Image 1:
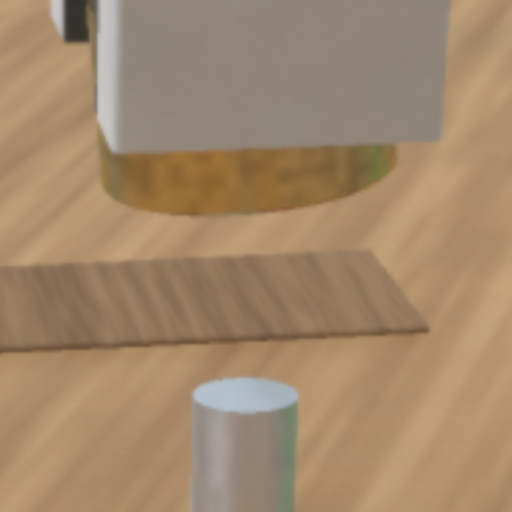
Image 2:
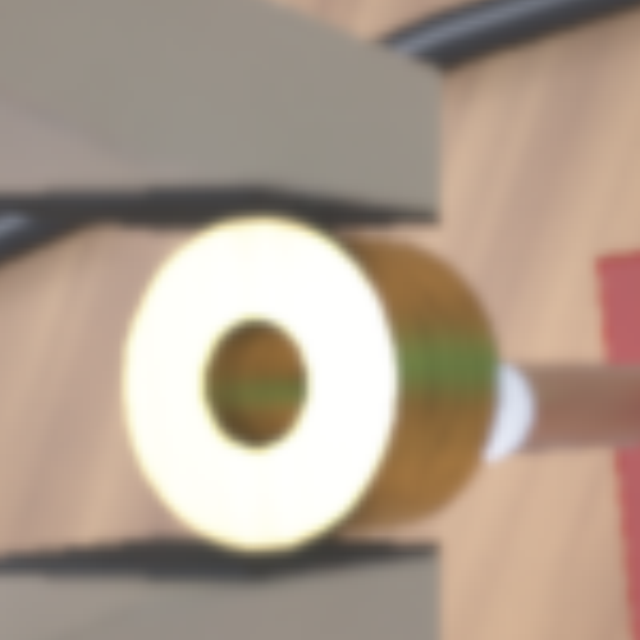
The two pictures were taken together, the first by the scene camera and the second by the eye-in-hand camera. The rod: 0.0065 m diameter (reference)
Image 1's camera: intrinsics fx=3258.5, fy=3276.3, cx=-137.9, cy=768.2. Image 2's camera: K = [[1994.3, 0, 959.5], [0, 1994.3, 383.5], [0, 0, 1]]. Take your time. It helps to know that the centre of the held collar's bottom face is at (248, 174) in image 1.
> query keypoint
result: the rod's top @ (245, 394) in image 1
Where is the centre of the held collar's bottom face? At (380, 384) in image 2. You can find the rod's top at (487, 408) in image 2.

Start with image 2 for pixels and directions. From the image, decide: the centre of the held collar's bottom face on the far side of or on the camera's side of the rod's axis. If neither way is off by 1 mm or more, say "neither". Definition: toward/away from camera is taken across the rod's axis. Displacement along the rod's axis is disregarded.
neither
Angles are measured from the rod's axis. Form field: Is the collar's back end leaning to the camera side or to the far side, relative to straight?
The back end leans 5° to the far side.
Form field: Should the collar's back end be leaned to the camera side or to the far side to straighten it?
The back end should be leaned 5° to the camera side.
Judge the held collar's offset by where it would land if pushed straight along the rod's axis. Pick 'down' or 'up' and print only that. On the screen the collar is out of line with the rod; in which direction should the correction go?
down
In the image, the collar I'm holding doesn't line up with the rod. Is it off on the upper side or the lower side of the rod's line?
upper
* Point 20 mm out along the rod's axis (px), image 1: (253, 70)
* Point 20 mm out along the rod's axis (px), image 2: (314, 412)
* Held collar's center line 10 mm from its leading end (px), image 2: (269, 383)
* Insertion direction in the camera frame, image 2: [0.27, 0.00, 0.96]
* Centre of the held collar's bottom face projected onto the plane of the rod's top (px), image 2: (488, 384)
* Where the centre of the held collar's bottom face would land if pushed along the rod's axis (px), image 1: (243, 386)
